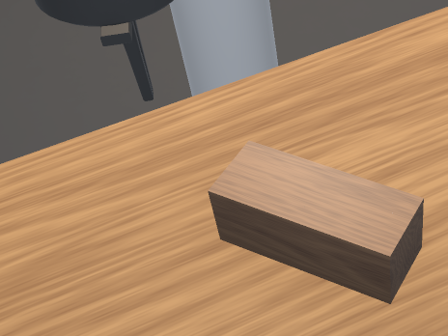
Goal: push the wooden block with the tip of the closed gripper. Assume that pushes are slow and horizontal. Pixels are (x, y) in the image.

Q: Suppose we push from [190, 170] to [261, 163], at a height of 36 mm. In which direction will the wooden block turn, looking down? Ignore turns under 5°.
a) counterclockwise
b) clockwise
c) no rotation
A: b

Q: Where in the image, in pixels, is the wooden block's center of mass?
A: [317, 219]
